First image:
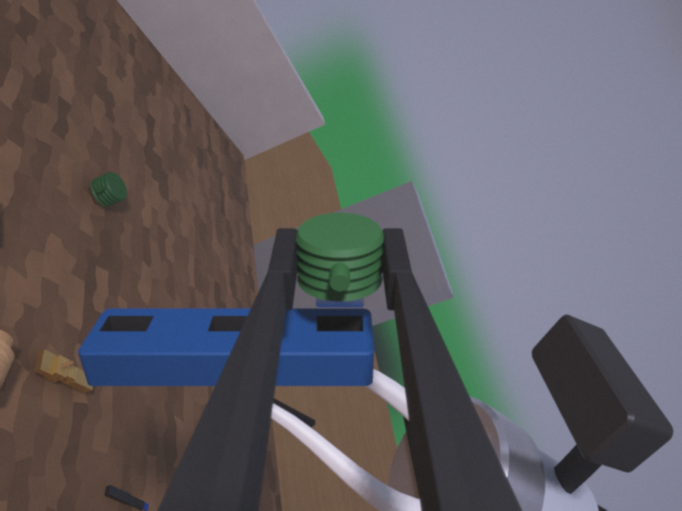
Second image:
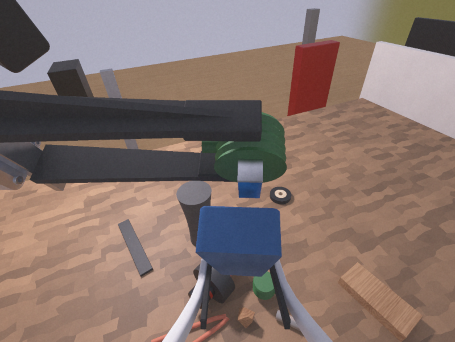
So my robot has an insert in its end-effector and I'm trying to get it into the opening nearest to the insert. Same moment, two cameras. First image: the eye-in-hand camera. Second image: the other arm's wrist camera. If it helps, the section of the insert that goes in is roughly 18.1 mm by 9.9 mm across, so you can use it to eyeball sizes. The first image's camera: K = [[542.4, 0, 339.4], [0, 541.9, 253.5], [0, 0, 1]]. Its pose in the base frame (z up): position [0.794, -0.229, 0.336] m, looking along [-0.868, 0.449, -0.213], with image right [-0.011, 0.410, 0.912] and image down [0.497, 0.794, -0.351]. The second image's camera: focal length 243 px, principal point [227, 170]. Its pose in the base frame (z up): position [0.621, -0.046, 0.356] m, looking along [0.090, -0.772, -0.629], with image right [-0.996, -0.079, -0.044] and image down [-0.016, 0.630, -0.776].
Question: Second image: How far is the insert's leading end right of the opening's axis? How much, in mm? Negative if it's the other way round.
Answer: 0
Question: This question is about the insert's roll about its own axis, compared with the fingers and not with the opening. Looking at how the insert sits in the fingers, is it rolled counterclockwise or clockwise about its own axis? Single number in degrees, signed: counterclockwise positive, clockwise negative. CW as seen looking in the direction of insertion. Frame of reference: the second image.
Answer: 0
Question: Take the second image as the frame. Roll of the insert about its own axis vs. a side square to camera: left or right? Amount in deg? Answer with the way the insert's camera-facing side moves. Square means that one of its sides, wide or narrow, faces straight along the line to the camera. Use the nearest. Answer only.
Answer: Right, 1°
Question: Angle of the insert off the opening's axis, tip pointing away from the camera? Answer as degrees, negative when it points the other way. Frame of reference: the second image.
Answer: 0
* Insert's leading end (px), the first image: [339, 300]
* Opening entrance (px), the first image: [339, 323]
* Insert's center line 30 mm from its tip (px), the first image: [339, 231]
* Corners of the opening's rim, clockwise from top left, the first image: [317, 315], [362, 315], [363, 331], [316, 331]
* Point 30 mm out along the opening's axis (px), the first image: [339, 258]
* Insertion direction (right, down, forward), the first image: [0.00, 0.87, 0.50]
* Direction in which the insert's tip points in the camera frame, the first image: [0.00, 0.87, 0.50]
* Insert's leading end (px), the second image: [249, 190]
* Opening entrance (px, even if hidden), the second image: [249, 216]
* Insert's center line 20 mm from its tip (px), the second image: [250, 150]
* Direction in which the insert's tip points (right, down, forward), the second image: [-0.05, 0.89, -0.45]
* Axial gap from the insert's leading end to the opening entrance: 11 mm
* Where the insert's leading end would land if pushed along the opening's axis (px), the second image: [249, 216]
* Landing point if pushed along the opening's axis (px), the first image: [339, 323]
